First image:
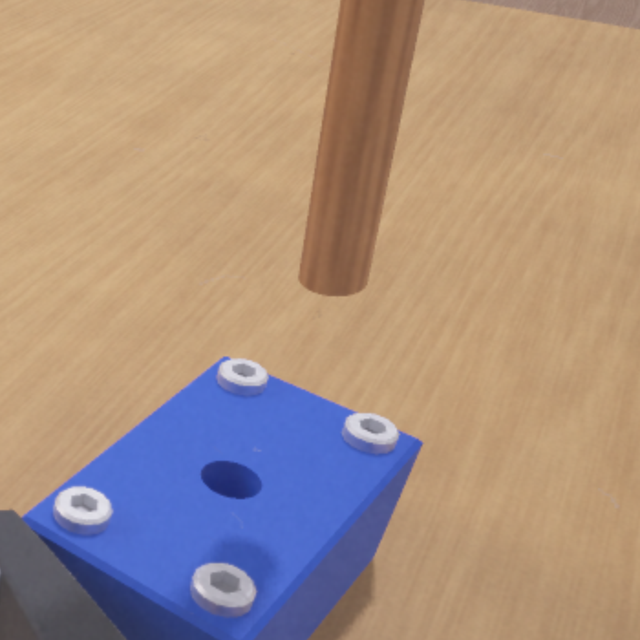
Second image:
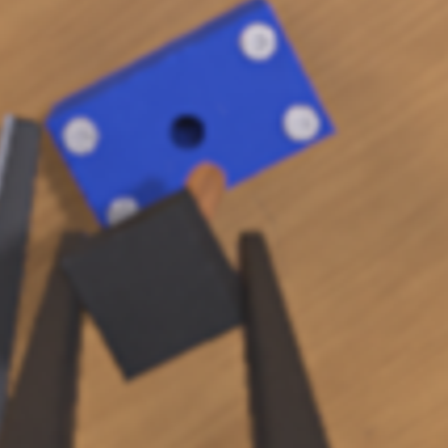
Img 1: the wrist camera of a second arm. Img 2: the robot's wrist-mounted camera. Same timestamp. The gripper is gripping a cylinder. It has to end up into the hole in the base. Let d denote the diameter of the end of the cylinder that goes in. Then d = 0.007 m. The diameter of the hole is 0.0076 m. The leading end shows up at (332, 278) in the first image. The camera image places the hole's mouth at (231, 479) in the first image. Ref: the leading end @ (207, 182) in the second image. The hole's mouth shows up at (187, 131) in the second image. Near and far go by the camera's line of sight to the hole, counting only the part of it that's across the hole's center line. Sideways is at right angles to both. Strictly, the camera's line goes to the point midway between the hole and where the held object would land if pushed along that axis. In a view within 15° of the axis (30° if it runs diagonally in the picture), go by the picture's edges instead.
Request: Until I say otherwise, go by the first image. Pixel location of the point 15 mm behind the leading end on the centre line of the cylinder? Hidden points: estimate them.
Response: (355, 151)

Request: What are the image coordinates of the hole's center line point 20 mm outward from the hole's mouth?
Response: (271, 347)

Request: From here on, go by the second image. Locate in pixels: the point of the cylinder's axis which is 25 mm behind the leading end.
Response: (188, 220)

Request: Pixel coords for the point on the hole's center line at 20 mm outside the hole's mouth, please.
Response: (189, 154)

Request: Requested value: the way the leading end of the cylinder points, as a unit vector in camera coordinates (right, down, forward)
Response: [0.16, -0.10, 0.98]

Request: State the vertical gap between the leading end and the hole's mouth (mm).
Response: 30 mm

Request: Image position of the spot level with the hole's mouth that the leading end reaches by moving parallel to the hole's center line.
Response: (202, 145)

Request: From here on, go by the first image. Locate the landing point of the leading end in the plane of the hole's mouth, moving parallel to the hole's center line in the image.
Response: (264, 488)

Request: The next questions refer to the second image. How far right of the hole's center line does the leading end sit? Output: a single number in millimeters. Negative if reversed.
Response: 3

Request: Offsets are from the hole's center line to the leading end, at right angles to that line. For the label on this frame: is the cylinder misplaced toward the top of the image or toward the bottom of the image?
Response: Bottom

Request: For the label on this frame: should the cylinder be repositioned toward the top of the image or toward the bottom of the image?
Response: Top

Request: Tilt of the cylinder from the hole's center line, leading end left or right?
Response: Right

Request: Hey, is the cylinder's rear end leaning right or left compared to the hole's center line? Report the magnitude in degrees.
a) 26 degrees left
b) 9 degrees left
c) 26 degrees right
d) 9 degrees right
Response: b
